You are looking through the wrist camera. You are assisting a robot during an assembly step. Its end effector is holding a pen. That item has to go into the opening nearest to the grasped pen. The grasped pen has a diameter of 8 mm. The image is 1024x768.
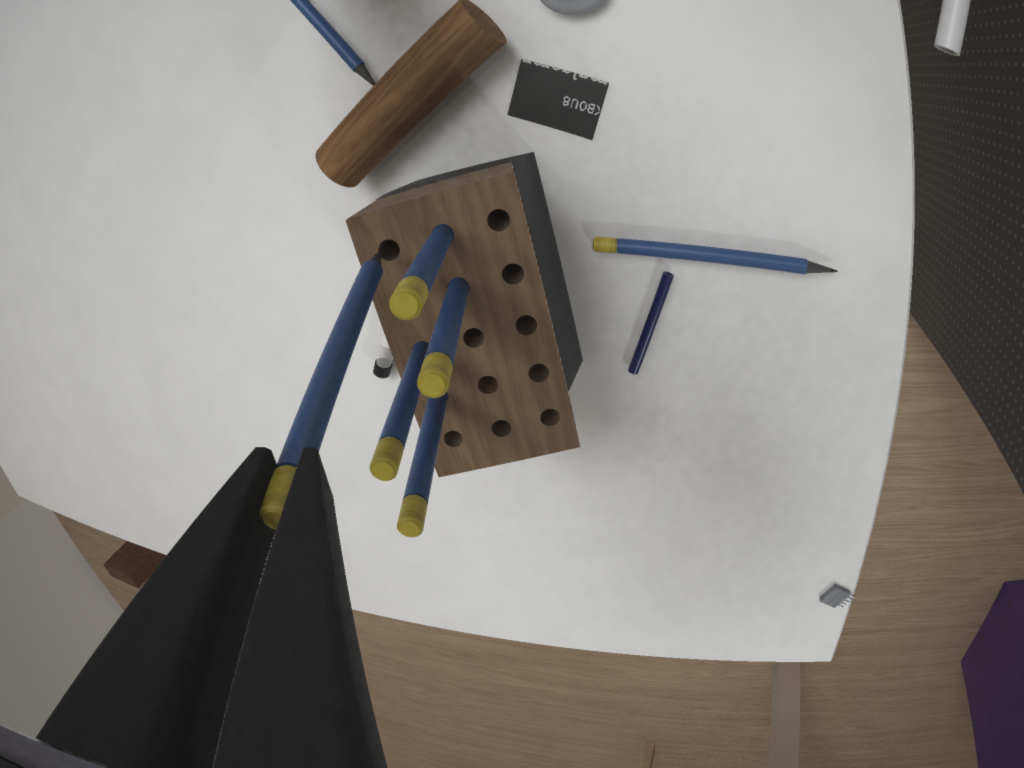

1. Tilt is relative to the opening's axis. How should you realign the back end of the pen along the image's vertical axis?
Tilt it up

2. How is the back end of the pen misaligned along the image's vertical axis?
Tilted down

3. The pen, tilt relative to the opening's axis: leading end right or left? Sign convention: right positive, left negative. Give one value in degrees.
-1

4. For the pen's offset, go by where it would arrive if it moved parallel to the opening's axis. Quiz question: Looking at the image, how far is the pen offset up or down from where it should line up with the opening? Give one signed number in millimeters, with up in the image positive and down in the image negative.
+0.6 mm

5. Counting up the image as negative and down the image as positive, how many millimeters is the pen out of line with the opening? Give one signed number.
-0.6 mm

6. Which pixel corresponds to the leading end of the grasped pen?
(380,250)

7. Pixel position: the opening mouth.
(388,250)

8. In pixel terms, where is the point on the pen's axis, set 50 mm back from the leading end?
(351,318)

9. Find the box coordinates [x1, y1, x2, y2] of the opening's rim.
[378, 239, 399, 260]

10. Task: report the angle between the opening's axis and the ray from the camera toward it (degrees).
17°

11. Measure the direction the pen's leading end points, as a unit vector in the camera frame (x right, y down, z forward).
[-0.02, -0.61, 0.80]

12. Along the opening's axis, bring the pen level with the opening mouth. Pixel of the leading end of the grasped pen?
(382,248)

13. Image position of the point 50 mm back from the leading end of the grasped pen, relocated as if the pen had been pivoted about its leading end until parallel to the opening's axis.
(345,289)
